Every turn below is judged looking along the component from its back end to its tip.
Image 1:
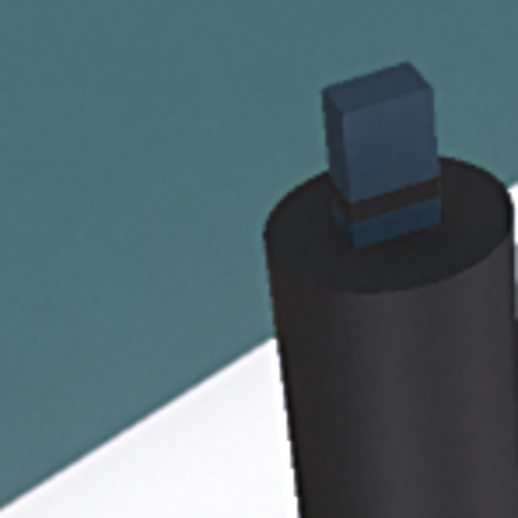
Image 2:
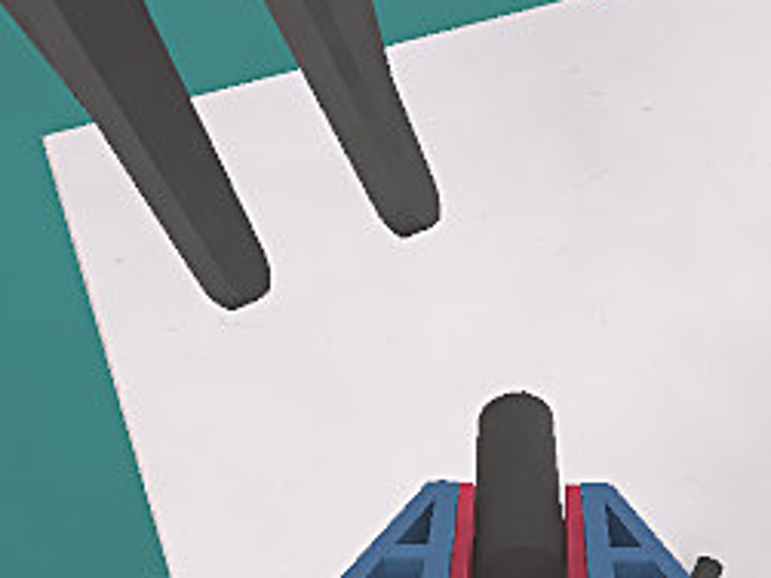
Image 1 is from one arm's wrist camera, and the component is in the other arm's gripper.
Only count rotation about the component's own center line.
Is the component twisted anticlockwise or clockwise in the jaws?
anticlockwise
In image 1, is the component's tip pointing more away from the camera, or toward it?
toward
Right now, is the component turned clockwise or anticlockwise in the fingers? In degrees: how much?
anticlockwise, 13°
